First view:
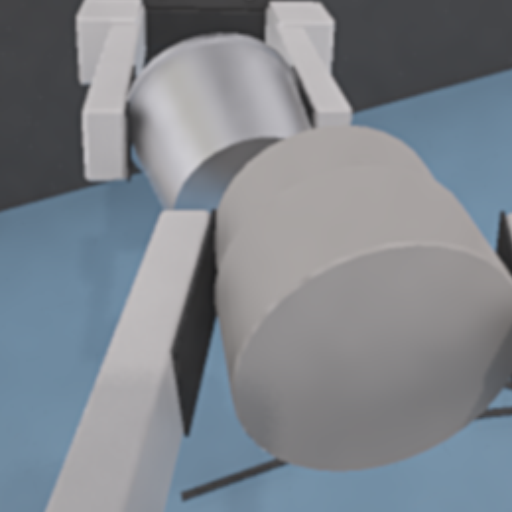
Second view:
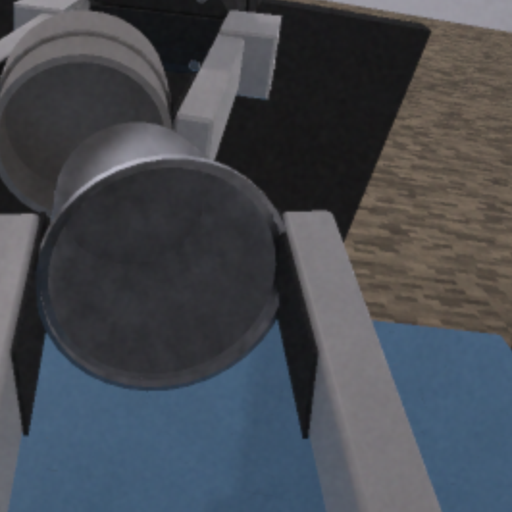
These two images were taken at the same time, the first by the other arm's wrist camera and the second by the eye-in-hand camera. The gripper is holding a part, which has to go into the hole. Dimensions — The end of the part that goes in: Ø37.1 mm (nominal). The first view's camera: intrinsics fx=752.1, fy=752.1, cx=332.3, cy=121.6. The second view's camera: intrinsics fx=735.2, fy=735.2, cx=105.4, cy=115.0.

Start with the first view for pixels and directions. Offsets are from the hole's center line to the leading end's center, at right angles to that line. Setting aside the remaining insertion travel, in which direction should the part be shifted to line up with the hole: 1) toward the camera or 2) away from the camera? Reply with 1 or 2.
1
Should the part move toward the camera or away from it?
toward
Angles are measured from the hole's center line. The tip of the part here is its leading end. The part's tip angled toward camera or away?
away
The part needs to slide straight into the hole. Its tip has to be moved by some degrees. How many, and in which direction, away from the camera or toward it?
6 degrees, toward the camera.
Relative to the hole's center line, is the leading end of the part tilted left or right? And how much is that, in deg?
5 degrees right
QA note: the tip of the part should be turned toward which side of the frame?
Left
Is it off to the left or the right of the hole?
left
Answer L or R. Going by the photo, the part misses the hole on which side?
L
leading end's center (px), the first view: [254, 205]
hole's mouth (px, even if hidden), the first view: [327, 225]
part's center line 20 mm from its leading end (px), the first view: [233, 156]
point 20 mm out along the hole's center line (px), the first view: [307, 174]
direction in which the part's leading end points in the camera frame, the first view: [0.35, 0.52, -0.78]
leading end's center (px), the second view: [132, 196]
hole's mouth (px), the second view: [81, 142]
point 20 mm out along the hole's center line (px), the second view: [79, 176]
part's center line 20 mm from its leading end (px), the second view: [147, 234]
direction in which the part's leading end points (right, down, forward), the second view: [-0.12, -0.30, 0.95]
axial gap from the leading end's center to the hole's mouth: 19 mm
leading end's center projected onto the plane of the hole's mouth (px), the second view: [129, 162]
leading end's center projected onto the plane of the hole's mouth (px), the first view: [268, 255]
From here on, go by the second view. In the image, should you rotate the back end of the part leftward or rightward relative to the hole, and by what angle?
Leftward, 6°
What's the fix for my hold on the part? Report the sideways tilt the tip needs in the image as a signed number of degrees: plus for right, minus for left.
6°
